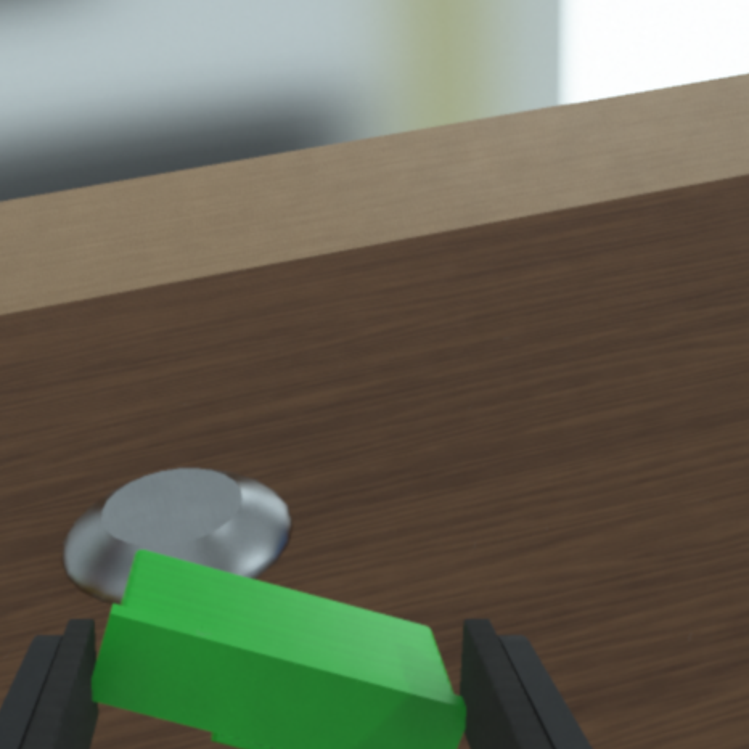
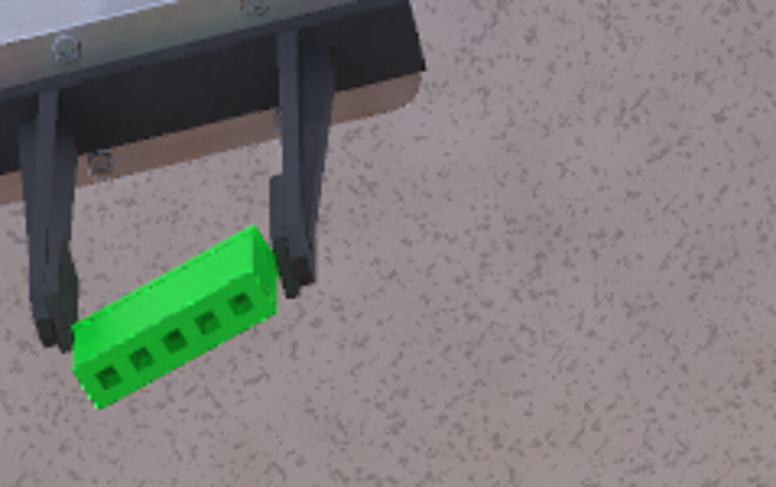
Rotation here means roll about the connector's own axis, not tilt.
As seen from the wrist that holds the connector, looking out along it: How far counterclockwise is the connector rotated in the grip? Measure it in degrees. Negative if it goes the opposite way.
-16
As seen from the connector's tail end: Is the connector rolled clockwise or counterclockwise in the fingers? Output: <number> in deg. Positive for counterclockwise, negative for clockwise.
-16
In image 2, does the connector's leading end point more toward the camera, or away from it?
Toward
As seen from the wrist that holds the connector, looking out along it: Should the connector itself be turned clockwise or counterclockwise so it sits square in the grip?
Counterclockwise
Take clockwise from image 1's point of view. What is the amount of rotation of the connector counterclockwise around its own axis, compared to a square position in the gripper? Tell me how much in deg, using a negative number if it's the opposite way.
-16
